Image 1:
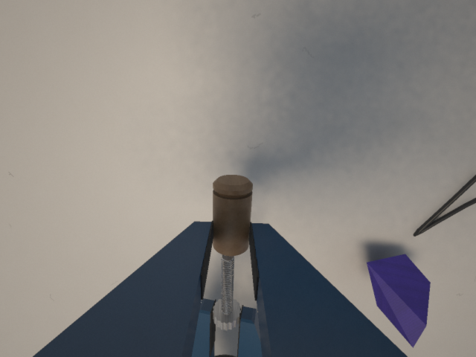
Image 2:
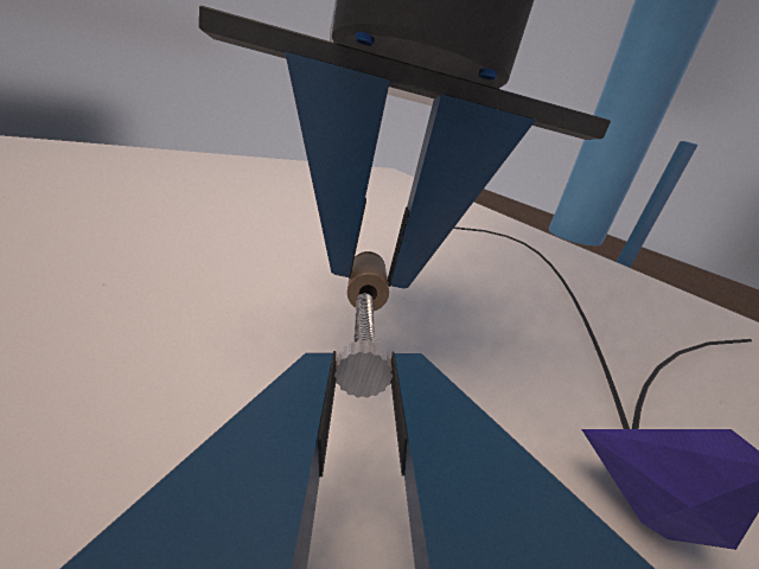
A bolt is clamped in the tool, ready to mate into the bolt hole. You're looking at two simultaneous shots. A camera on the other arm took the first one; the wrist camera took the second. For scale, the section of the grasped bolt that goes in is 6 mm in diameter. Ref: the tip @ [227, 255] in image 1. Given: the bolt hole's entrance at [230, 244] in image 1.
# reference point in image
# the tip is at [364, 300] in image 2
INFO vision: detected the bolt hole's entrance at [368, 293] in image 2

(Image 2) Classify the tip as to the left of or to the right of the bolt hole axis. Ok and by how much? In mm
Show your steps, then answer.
Tip at [364, 300], bolt hole at [368, 293]
Gap along the axis ≈ 6.3 mm
Pushed straight in, it lands at [364, 293]
Its miss has a component of 3.3 px to the left
Scale that way ≈ 2.71 px/mm
Offset = 3.3 / 2.71 = 1.2 mm
=> 1.2 mm left

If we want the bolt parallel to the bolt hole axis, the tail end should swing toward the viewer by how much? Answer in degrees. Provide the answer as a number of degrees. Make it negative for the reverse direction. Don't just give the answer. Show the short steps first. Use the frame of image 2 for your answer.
Tip at [364, 300]
30 mm back along its center line: [364, 351]
If it were straight, that would be at [364, 346]
The difference has a component of 5.1 px away from the viewer
At about 3.16 px/mm, that's 5.1 / 3.16 = 1.6 mm
Its tail end leans asin(1.6 / 30) = 3° that way, so its tip points toward the viewer
=> +3

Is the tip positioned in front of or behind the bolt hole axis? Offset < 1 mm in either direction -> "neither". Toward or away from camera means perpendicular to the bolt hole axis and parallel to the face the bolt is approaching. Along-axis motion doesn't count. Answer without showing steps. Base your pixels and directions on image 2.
neither
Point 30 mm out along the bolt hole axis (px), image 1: [229, 296]
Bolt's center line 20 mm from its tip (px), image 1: [227, 288]
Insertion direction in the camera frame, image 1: [0.04, -0.94, -0.33]
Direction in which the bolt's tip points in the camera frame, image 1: [0.03, -0.93, -0.38]
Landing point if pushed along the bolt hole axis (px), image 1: [228, 244]

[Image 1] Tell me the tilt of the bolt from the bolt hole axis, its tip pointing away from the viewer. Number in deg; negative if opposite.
-3

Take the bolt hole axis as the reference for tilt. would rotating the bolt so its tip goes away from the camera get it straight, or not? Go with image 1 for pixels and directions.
yes
